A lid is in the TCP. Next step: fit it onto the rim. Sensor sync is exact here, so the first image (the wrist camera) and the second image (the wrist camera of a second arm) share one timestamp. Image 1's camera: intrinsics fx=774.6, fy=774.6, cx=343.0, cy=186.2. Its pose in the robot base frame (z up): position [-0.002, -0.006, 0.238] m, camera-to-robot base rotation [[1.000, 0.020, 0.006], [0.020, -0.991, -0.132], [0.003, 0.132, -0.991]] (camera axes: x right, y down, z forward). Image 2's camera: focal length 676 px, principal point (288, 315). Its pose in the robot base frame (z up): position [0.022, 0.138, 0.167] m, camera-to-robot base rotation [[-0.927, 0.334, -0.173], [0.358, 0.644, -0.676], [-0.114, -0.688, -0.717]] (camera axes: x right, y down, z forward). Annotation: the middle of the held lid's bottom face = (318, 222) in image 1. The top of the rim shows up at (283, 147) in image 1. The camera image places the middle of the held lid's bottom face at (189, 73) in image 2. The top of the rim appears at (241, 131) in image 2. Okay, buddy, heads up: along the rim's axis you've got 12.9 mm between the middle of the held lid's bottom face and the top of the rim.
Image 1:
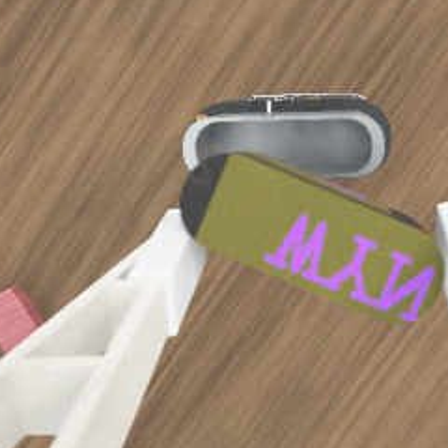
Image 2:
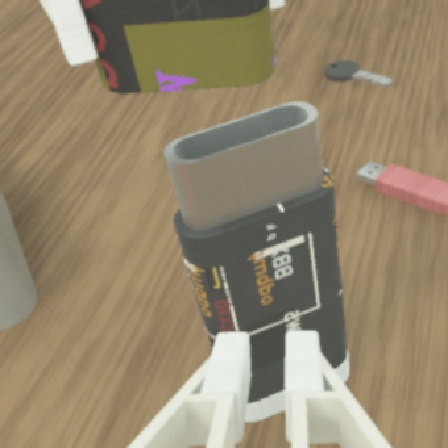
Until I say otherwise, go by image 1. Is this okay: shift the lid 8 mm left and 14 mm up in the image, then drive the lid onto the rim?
No. Swing the lid's back end 4 degrees down in the image, pivoting on its leading end. Twist it 24 degrees counterclockwise, as seen from its back end. Then make that move, and guide it straight on.
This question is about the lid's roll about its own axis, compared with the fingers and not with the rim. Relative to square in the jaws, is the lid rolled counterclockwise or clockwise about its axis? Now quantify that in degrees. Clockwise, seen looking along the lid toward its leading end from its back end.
24 degrees clockwise
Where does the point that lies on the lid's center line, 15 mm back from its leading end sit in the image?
(315, 231)
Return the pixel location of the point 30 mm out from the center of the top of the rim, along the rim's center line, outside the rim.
(271, 161)
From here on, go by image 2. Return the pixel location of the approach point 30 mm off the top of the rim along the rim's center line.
(220, 18)
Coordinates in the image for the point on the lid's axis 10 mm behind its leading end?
(181, 37)
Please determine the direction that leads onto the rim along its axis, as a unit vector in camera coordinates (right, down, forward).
[0.11, 0.69, 0.72]
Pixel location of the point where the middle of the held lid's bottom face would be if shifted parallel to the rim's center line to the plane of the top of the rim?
(199, 117)
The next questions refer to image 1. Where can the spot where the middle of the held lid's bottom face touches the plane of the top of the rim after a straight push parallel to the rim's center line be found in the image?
(320, 212)
